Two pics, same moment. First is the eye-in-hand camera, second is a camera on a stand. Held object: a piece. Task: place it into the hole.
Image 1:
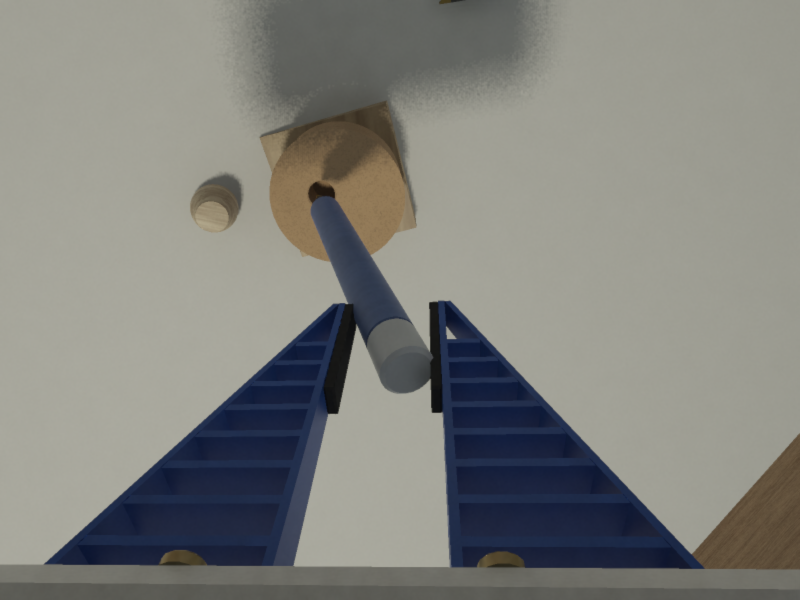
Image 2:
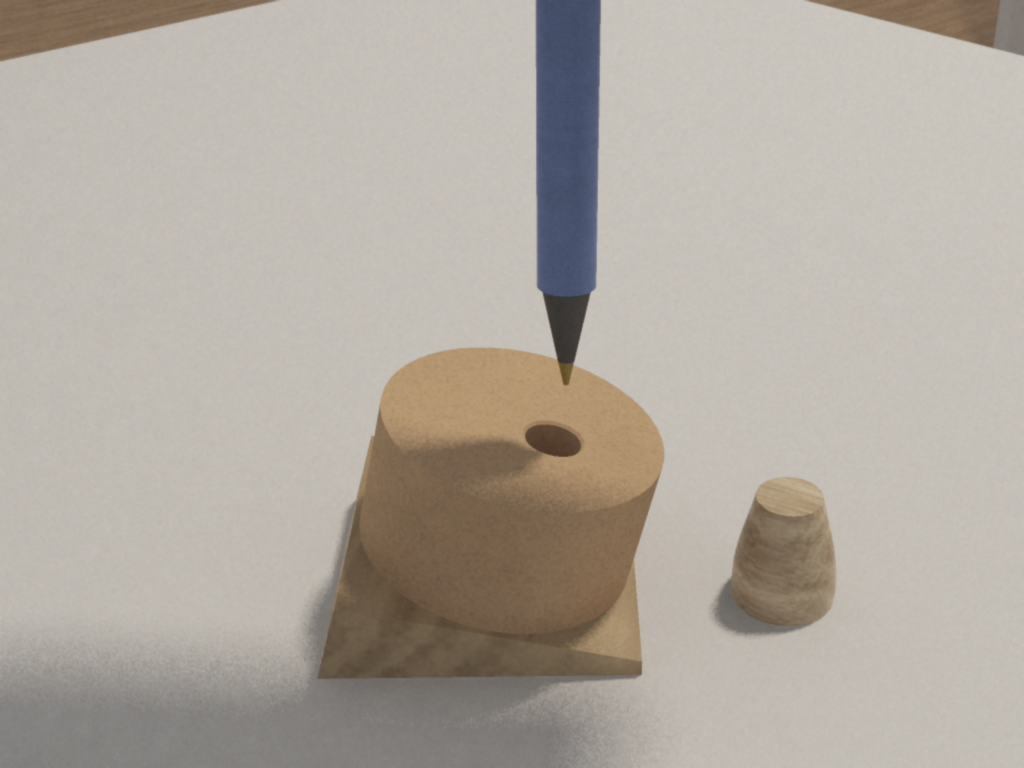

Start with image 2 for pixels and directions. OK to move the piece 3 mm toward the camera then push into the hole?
Not yet. That move goes the wrong way. Tilt the piece's back end 13 degrees right and 5 degrees toward the camera, pivoting on its leading end. Move the piece 3 mm away from the camera. Then slide it straight in.
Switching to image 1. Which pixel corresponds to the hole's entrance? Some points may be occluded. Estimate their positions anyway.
(321, 194)
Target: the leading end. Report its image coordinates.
(318, 196)
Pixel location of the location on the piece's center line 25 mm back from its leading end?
(326, 212)
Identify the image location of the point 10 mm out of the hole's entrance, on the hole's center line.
(319, 199)
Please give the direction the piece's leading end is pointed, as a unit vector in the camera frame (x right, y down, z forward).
[-0.28, -0.45, 0.85]
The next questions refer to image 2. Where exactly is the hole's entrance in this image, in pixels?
(553, 438)
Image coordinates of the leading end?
(565, 384)
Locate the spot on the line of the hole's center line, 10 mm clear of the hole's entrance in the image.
(563, 401)
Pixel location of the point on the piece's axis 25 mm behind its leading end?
(566, 276)
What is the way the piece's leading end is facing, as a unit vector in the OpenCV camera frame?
[0.01, 0.91, 0.42]
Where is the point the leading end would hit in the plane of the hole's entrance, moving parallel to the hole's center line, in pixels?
(550, 444)
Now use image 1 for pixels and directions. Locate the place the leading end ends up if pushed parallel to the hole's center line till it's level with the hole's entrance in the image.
(321, 188)
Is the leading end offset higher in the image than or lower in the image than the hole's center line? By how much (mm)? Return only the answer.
3 mm higher
